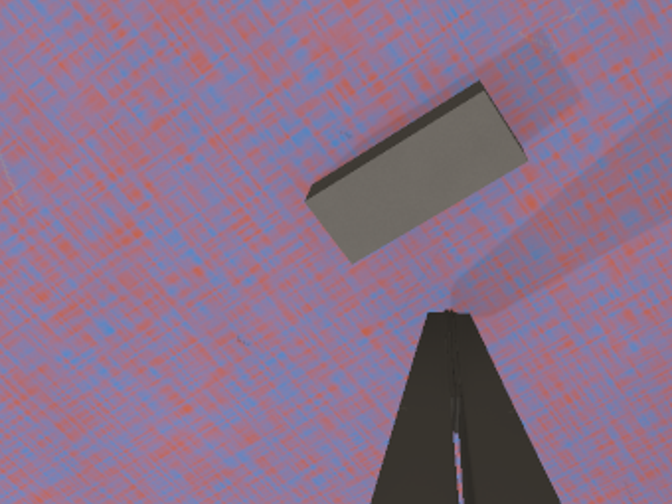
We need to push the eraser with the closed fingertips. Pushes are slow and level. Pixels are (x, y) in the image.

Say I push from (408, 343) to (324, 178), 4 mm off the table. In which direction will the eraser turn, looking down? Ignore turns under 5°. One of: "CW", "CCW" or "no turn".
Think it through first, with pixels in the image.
In the image, it goes mostly up.
The center of mass is at (415, 173).
The push's line passes left of the center of mass.
Pushing up, left of the center of mass, turns it clockwise.
Answer: CW
